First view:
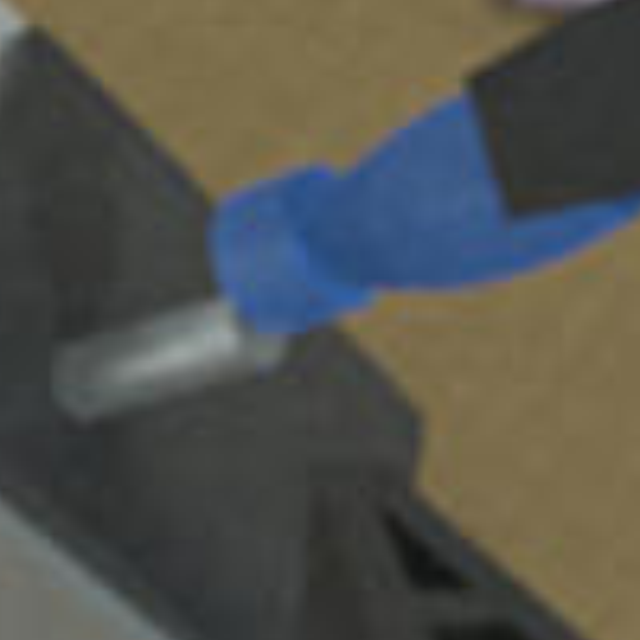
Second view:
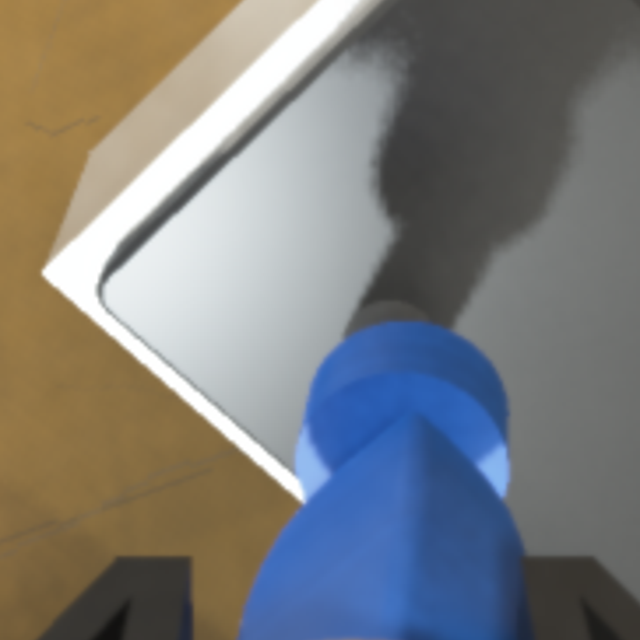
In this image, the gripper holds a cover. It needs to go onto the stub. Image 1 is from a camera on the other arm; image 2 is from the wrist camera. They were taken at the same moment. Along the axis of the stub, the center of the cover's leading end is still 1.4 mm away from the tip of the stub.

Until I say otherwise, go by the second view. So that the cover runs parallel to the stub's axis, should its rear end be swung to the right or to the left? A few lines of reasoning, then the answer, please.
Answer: Leading end at (407, 411)
30 mm back along its center line: (386, 602)
If it were straight, that would be at (407, 605)
The difference has a component of 21.6 px to the left
At about 14.85 px/mm, that's 21.6 / 14.85 = 1.5 mm
Its rear end leans asin(1.5 / 30) = 3° that way, so its leading end points to the right
Final answer: Right

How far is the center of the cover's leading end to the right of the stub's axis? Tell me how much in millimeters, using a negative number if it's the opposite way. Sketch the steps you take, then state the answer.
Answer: Leading end at (407, 411), stub at (388, 475)
Gap along the axis ≈ 1.4 mm
Pushed straight on, it lands at (407, 404)
Its miss has a component of 19.2 px to the right
Scale that way ≈ 12.37 px/mm
Offset = 19.2 / 12.37 = 1.6 mm
Final answer: +1.6

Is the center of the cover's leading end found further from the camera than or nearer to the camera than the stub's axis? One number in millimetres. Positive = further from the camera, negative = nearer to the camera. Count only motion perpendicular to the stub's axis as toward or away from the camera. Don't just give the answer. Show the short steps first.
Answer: The second view: leading end at (407, 411), stub at (388, 475)
The first view: leading end at (261, 262), stub at (259, 326)
Let g be the gap along the axis, d the offset away from the second view's camera, and s the offset to the right in the second view
s ≈ 1.6 mm
In the second view it looks -5.1 mm out along the axis: 0.46 g + 0.89 d - 0.01 s = -5.1
In the first view it looks 2.2 mm out along the axis: 0.82 g - 0.02 d + 0.58 s = 2.2
Solving: g = 1.4 mm, d = -6.4 mm
Final answer: -6.4
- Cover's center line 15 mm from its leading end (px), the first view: (370, 224)
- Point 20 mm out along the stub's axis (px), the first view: (413, 278)
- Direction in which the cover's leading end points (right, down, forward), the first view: [-0.67, 0.27, 0.69]
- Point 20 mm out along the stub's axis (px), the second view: (385, 601)
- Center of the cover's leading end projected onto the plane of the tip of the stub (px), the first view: (250, 266)

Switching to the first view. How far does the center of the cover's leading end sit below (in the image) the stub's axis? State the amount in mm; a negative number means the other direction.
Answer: -6.4

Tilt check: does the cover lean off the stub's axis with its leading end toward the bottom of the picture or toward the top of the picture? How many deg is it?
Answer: Down, 1 degree
